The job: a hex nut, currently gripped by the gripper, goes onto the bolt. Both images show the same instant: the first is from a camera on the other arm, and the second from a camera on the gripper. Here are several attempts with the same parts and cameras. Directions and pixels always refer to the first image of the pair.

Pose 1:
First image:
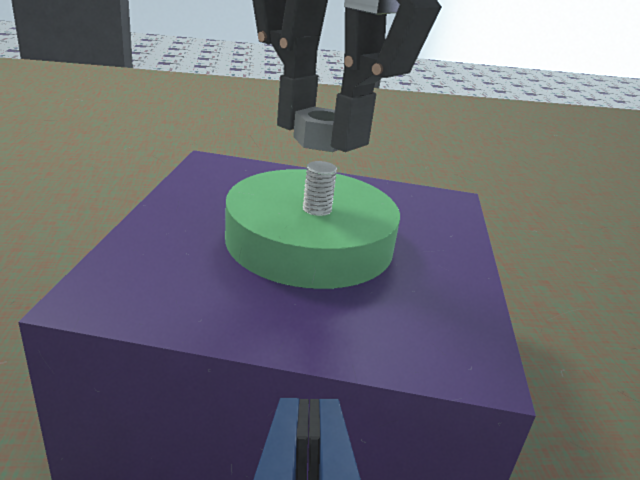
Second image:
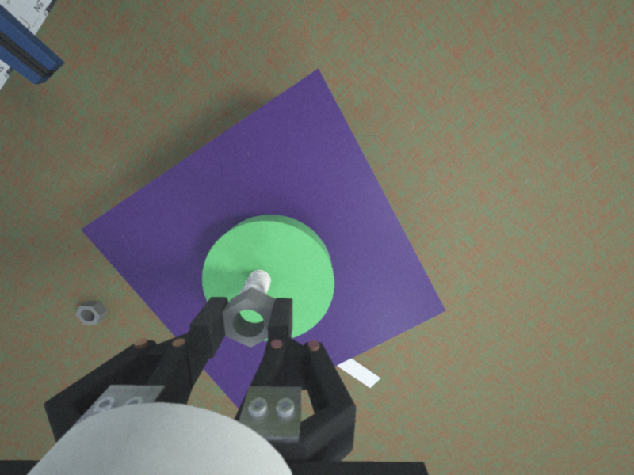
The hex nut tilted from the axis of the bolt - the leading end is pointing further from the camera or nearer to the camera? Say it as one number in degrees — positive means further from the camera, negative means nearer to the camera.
0

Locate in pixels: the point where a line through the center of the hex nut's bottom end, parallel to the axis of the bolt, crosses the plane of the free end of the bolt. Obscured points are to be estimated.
(319, 163)

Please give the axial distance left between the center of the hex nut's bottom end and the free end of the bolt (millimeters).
11.6

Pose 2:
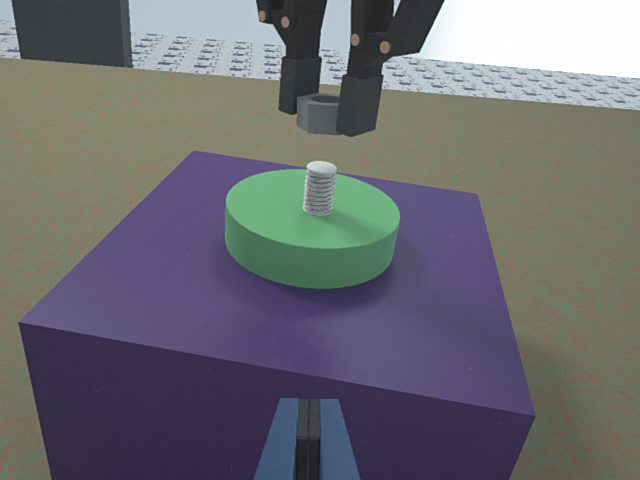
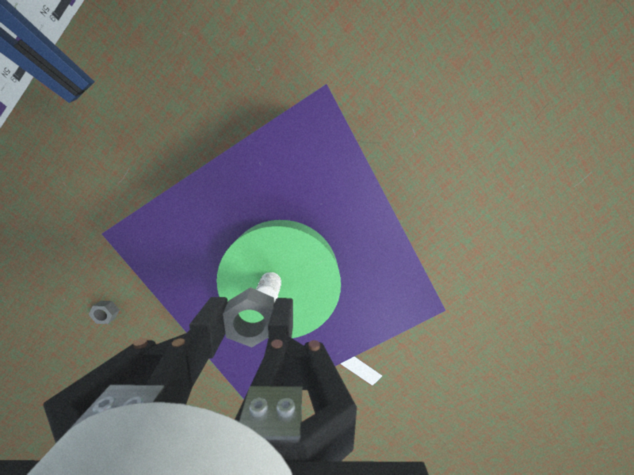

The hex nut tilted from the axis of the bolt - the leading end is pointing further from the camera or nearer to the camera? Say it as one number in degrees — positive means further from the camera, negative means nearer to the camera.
-3

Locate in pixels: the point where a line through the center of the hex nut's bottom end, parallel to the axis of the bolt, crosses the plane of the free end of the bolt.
(321, 170)

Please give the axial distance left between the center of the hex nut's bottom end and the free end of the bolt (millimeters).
22.1
